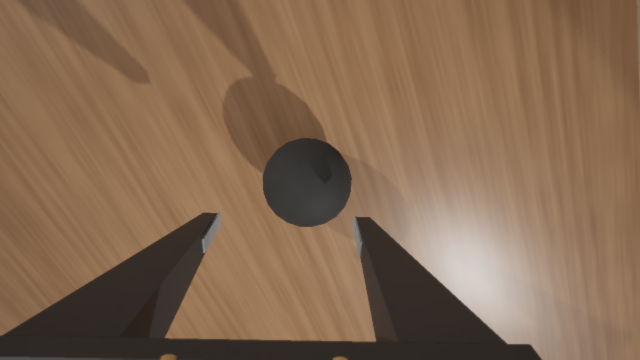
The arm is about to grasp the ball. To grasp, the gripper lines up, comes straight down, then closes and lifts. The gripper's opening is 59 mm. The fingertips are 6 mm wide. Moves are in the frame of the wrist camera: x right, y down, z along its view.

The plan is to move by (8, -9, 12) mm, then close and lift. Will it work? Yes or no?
No

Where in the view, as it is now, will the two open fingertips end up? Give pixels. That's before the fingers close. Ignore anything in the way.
(245, 195) and (367, 199)

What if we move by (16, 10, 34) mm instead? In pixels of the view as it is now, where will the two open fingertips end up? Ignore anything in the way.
(269, 228) and (376, 231)

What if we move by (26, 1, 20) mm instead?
(283, 214) and (398, 217)

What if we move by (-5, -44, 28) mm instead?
(228, 129) and (339, 133)

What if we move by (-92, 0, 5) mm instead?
(24, 216) and (154, 220)

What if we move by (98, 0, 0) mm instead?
(440, 218) and (570, 221)

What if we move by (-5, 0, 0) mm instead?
(209, 218) and (341, 221)

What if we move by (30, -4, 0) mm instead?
(287, 209) and (418, 212)

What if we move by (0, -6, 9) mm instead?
(227, 202) and (352, 206)
